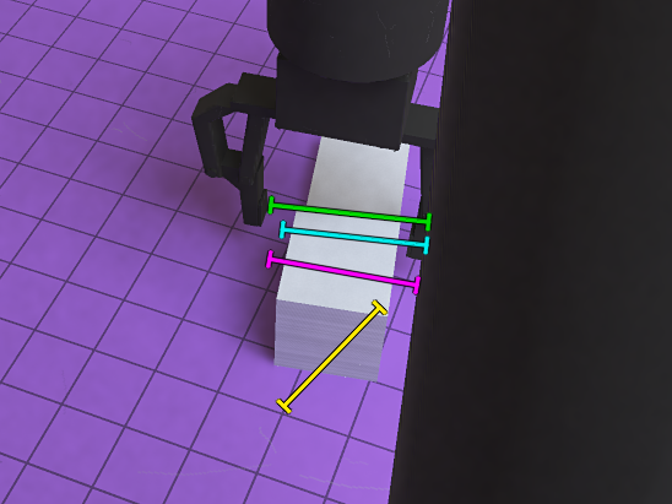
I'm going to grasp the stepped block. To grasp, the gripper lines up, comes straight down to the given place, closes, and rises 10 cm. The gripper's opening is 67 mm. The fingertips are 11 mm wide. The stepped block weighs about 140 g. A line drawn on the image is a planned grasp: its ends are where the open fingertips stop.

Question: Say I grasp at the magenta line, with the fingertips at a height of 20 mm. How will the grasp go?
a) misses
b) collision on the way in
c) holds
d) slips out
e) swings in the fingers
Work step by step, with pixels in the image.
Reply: Open fingertips: (269, 259) and (416, 285)
Way in: clear.
The fingers overlap it by 28 mm from their tips.
Width at the pads: 45 mm
Once gripped, the pads press on it head-on.
Weight: about 140 g
Center of mass: (342, 267), 3 mm horizontally from the middle of where it's gripped
The pads can hold that.
Answer: c
